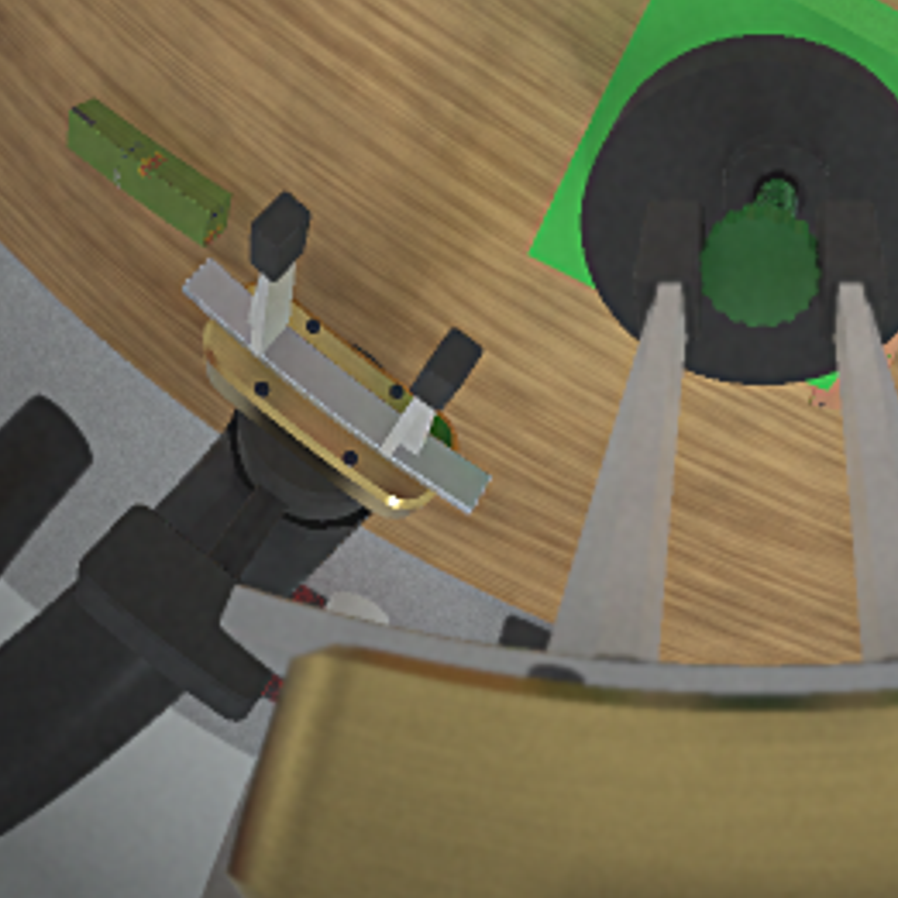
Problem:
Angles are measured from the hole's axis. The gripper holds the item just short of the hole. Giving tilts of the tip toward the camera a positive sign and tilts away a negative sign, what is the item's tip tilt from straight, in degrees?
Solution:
-4.9°
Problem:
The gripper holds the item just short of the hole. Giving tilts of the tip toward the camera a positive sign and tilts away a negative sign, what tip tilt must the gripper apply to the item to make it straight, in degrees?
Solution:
+4.9°
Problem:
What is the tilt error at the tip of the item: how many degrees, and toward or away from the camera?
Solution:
4.9° away from the camera
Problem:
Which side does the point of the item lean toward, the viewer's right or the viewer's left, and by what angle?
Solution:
The viewer's right, 6.0°
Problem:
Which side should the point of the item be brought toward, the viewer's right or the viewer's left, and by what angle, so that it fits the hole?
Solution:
The viewer's left, 6.0°
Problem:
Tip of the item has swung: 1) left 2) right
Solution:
2
